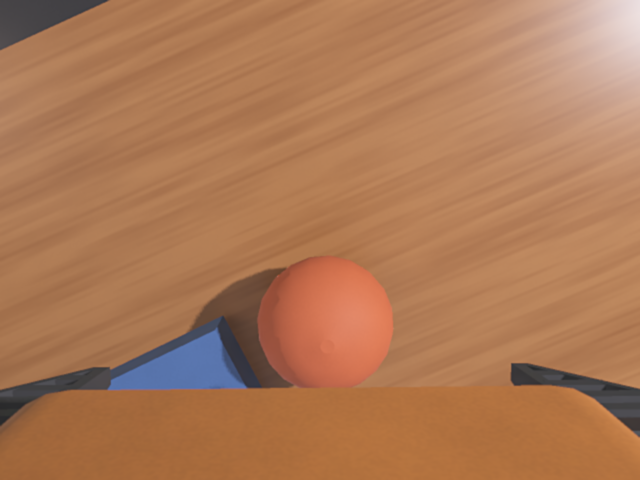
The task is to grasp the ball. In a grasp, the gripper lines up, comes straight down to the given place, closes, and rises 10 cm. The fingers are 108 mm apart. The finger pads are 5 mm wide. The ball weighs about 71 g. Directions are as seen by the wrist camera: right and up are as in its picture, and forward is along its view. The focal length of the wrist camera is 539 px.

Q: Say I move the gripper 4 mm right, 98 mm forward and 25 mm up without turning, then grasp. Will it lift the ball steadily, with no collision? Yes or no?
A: No

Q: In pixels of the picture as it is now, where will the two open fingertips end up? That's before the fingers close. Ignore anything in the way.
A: [203, 264] and [442, 262]
